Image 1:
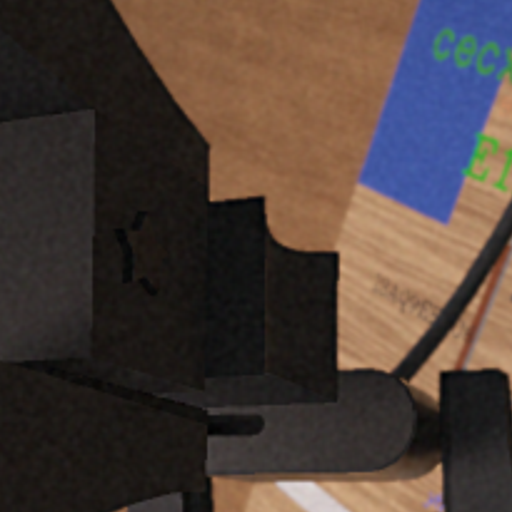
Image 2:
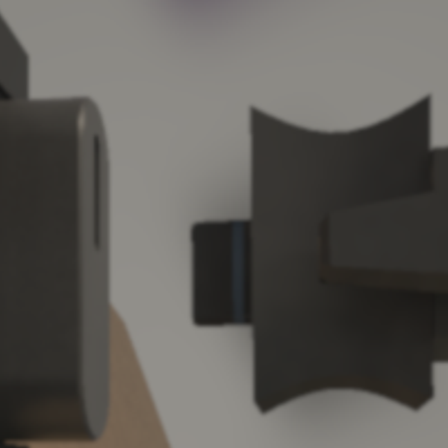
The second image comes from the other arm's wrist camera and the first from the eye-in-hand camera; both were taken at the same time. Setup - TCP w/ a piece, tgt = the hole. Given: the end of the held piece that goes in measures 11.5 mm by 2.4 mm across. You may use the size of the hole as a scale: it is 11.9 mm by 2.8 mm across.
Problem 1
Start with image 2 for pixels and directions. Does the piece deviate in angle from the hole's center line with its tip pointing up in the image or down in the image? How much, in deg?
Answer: Down, 1°
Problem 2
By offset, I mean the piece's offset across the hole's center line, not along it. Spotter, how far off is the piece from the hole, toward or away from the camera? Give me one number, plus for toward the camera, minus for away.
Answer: -5.6 mm
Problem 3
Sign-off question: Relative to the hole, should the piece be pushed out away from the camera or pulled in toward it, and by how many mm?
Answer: In toward the camera, 5.6 mm
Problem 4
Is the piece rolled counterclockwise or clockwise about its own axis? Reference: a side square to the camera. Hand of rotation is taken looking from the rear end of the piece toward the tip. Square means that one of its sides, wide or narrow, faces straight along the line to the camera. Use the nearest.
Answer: Clockwise
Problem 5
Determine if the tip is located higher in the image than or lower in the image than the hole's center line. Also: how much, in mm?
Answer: Lower, 8.7 mm
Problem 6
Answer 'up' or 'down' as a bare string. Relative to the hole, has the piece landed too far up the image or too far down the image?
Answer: down
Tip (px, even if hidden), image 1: (239, 347)
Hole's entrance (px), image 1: (220, 425)
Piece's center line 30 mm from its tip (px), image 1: (82, 282)
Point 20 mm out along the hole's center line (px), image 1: (133, 402)
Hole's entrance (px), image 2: (97, 193)
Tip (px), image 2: (192, 274)
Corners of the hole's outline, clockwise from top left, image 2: (93, 130), (100, 141), (100, 253), (93, 246)
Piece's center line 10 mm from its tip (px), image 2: (284, 271)
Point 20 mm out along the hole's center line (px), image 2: (293, 185)
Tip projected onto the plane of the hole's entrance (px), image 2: (113, 277)
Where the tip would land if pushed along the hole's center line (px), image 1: (271, 361)
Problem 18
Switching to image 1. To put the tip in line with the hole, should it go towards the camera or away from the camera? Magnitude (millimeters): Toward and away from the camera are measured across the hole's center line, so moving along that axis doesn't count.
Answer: Away, 3.8 mm
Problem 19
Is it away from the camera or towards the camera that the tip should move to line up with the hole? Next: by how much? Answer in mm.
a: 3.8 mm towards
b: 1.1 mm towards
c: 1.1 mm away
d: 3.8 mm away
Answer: d
